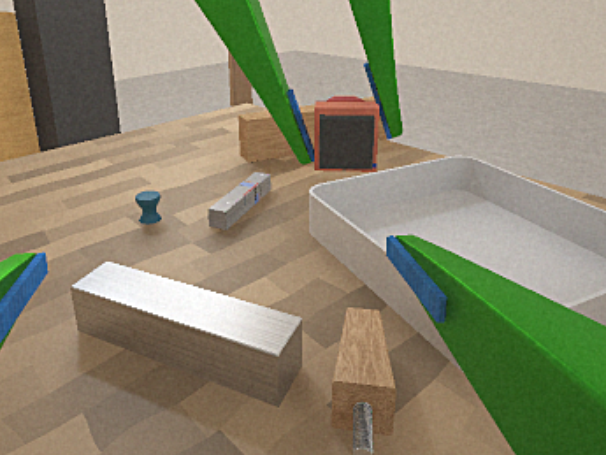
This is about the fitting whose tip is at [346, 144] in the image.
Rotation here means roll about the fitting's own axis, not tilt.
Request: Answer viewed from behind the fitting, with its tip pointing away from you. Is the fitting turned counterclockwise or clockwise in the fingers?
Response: counterclockwise
